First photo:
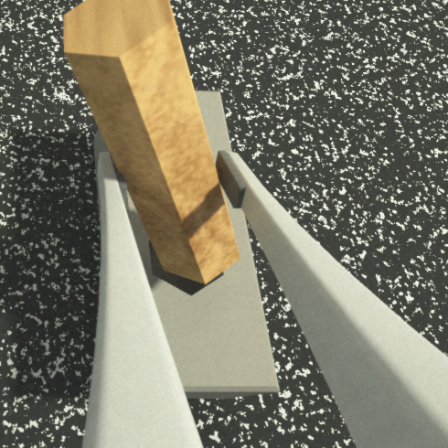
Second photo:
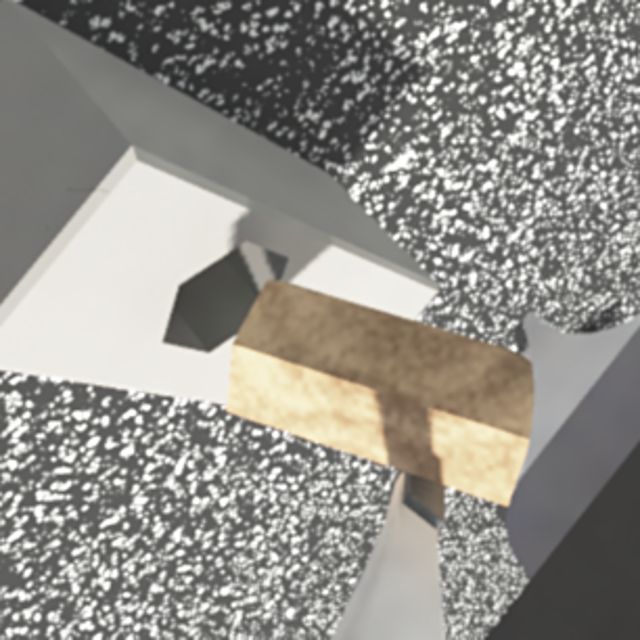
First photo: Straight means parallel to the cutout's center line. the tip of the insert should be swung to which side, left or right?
left

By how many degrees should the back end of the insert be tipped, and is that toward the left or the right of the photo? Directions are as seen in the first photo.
25.1°, toward the right.

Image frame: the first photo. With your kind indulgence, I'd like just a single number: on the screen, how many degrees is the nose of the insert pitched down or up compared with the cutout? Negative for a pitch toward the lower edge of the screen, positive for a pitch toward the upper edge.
-16.2°

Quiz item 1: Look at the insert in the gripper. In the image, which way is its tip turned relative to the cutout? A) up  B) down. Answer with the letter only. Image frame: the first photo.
B

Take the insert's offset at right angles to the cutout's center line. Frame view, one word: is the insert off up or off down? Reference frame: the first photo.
down

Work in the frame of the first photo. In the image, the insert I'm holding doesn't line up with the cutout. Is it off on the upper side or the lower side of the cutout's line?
lower

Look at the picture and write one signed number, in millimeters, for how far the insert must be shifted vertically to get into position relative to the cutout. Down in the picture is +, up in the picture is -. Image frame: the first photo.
-0.9 mm
